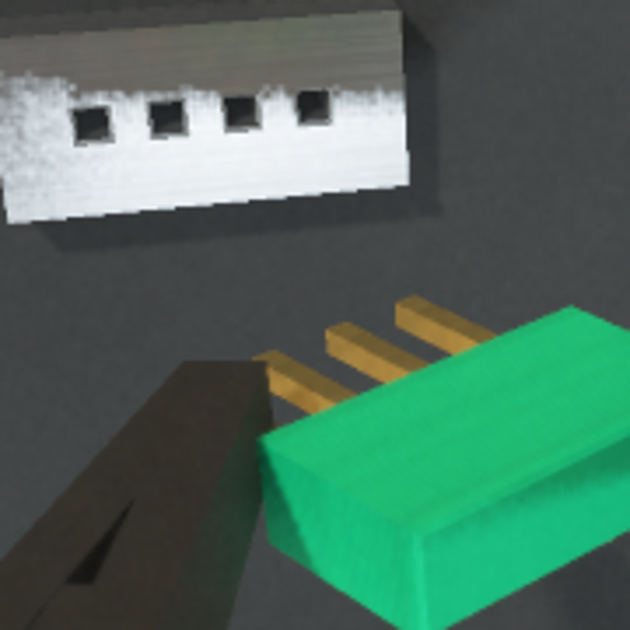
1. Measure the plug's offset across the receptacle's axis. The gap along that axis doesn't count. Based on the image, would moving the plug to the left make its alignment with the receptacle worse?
No
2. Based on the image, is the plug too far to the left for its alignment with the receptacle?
No
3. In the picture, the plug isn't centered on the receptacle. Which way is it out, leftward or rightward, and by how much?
Rightward, 0.9 mm
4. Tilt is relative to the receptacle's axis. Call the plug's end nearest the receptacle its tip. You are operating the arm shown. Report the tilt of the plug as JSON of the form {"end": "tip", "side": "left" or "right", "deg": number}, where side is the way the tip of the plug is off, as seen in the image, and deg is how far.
{"end": "tip", "side": "left", "deg": 27}
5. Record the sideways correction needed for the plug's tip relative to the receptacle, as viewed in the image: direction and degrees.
Right, 27°
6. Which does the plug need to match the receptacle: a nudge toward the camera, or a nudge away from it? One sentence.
It needs a nudge toward the camera.
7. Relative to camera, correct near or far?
Near
